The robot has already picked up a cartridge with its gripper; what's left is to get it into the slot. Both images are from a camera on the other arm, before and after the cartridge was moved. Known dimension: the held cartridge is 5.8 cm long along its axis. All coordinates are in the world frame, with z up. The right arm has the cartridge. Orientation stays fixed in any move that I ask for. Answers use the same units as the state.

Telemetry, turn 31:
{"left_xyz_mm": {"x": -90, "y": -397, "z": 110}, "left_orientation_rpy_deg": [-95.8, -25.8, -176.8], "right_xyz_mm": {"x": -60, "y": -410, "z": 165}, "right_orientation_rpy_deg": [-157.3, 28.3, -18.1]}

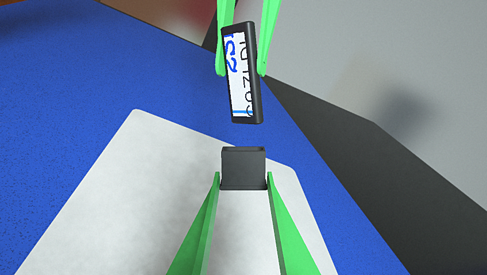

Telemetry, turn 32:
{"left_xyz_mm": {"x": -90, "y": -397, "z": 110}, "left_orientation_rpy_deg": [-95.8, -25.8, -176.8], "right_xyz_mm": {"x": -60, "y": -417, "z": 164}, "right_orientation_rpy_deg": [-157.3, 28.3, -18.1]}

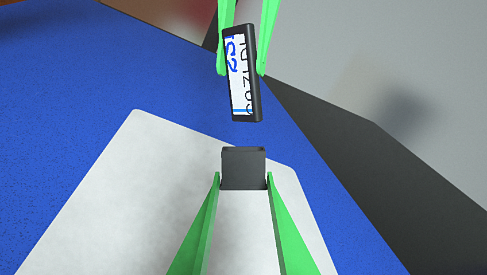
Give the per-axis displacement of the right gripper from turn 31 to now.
{"x": 0, "y": -7, "z": -1}

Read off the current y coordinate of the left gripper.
-397

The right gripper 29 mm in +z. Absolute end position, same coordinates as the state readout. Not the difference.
{"x": -60, "y": -417, "z": 193}
